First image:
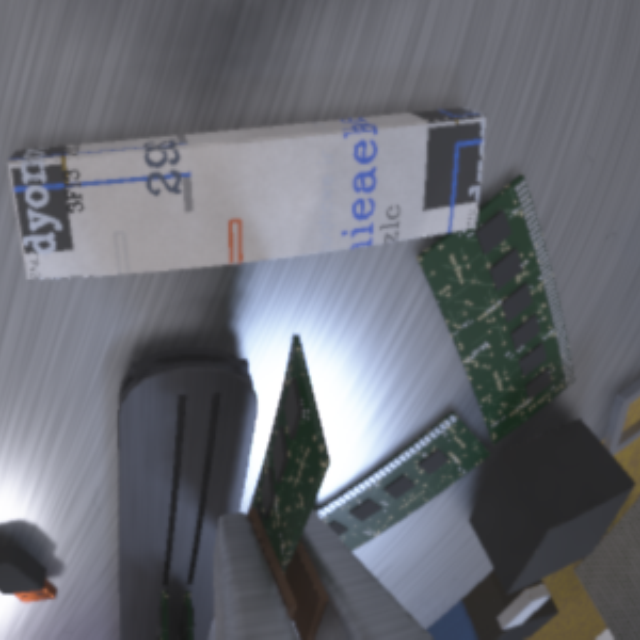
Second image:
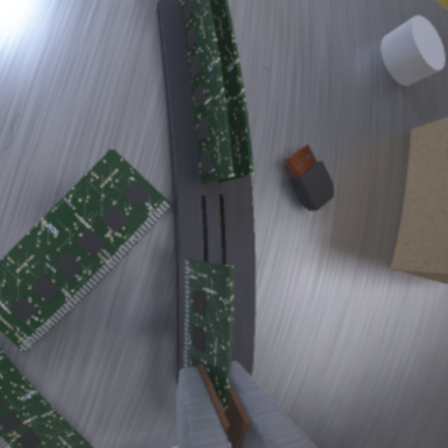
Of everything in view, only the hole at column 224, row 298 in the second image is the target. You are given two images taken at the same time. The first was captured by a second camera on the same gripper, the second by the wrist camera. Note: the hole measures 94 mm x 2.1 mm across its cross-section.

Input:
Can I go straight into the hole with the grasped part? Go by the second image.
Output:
No. Swing the grasped part's back end 5° left and 2° down in the image, pivoting on its leading end. Shift the grasped part 20.1 mm right and 25.7 mm up in the image. Then guide it straight in.
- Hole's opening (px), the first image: (173, 509)
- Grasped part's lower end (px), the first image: (261, 474)
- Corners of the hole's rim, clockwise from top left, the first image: (177, 400), (186, 400), (168, 582), (162, 582)
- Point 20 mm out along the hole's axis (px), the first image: (176, 563)
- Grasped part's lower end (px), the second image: (185, 365)
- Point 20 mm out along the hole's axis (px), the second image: (244, 309)
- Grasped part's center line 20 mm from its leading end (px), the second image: (205, 382)
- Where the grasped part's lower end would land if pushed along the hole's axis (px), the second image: (179, 357)
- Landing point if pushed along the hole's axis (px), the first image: (255, 450)
